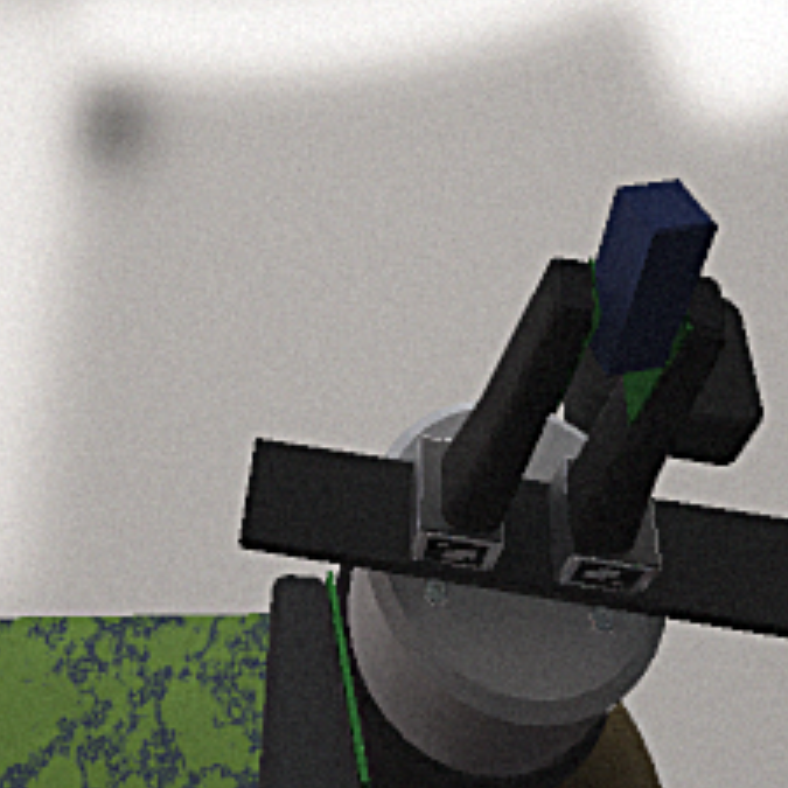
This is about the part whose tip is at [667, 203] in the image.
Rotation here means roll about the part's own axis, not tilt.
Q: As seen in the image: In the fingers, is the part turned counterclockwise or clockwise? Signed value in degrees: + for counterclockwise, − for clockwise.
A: +20
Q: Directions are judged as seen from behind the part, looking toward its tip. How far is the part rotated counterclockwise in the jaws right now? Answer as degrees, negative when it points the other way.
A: -20
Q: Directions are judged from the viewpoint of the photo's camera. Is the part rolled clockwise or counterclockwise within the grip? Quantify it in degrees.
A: Counterclockwise, 20°
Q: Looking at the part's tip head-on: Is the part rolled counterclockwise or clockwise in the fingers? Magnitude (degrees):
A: Counterclockwise, 20°
